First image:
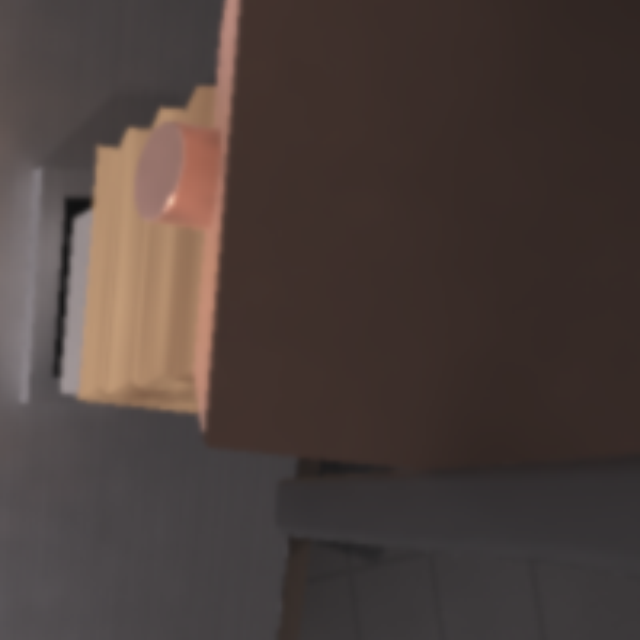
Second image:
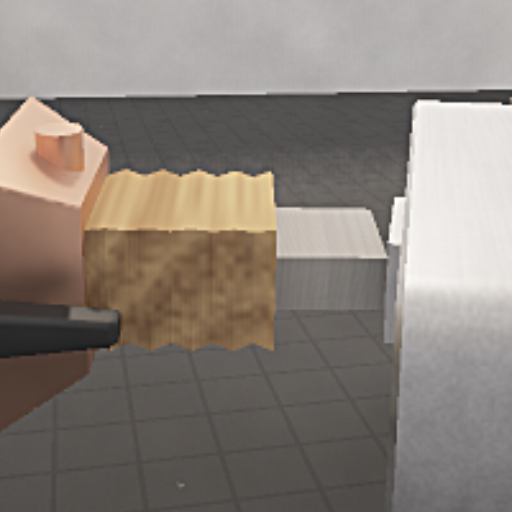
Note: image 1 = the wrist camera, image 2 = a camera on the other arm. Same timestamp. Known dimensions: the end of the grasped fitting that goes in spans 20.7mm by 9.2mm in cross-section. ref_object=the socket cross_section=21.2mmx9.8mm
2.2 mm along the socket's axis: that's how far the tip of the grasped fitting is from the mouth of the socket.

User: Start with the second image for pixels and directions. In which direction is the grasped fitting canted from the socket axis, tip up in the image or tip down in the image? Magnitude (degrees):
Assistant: Up, 3°
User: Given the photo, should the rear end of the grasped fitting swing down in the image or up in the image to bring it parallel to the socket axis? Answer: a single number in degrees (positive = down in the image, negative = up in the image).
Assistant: -3
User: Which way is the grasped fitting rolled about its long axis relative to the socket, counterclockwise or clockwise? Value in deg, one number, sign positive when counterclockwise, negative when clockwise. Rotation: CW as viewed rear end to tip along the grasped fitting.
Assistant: -6
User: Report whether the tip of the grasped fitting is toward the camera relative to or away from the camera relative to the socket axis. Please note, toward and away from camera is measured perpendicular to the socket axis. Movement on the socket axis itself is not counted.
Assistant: Away
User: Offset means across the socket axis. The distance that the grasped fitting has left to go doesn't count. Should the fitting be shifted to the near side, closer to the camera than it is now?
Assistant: Yes
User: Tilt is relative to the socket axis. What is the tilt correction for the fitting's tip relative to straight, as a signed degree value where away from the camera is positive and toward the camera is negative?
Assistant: -11°
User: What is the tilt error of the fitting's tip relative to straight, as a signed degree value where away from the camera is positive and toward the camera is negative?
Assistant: +11°
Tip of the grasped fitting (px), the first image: (100, 311)
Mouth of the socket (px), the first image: (95, 289)
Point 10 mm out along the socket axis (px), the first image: (136, 292)
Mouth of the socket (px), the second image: (389, 264)
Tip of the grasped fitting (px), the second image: (377, 256)
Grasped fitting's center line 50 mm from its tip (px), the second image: (78, 254)
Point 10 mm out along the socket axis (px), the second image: (329, 260)
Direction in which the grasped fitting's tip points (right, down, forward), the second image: [1.00, 0.01, 0.05]
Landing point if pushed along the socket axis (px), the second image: (390, 257)
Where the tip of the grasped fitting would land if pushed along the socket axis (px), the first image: (92, 310)
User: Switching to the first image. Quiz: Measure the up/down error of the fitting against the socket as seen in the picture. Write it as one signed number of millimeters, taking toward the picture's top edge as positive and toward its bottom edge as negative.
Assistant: -3 mm
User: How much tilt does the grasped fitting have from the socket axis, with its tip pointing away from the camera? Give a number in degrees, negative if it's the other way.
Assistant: 1
